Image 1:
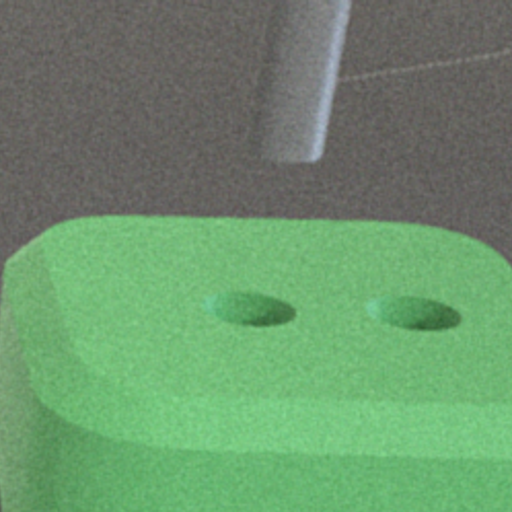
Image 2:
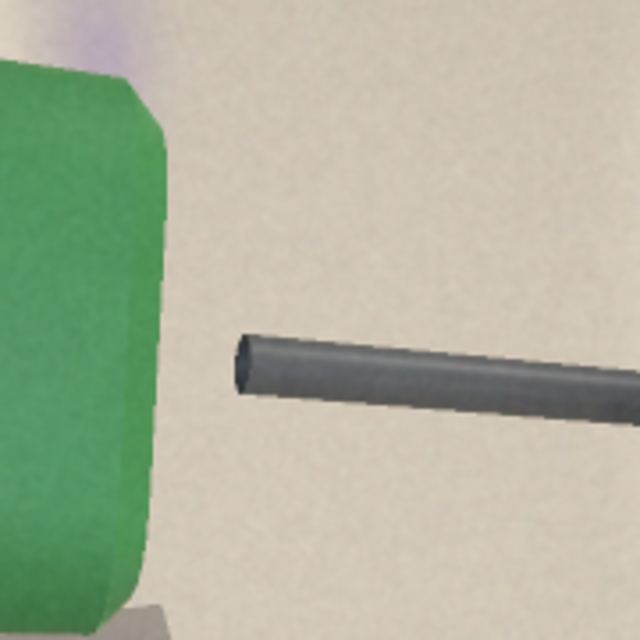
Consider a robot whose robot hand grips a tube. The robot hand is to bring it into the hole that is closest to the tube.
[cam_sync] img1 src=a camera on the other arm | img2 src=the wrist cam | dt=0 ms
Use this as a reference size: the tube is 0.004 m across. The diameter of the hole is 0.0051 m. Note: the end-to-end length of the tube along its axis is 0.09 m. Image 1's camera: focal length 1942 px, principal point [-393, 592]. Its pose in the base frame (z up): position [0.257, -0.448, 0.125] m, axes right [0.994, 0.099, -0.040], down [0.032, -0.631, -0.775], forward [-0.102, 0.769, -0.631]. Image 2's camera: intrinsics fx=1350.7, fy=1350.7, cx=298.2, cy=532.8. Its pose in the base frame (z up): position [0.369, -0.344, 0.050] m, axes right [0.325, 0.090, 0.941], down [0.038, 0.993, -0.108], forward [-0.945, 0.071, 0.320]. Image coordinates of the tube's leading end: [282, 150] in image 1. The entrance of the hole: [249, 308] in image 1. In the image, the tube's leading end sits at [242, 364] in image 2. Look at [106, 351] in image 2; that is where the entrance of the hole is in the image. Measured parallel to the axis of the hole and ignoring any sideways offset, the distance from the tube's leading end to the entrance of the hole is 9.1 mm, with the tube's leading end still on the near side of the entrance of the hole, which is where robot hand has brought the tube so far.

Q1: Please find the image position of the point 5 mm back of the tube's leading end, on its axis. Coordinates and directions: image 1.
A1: [299, 57]
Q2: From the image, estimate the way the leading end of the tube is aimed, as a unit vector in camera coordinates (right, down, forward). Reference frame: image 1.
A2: [0.00, 0.86, 0.51]
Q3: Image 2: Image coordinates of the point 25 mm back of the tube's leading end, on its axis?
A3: [576, 393]
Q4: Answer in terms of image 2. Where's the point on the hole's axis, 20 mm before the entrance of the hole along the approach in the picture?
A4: [393, 377]
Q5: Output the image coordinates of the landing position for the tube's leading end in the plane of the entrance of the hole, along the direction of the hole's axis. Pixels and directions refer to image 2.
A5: [107, 352]
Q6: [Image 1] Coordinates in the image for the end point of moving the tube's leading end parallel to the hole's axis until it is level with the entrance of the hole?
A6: [255, 308]
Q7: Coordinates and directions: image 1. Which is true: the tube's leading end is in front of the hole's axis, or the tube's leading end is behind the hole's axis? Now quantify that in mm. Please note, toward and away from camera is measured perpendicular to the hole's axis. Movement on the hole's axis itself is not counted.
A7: 0 mm
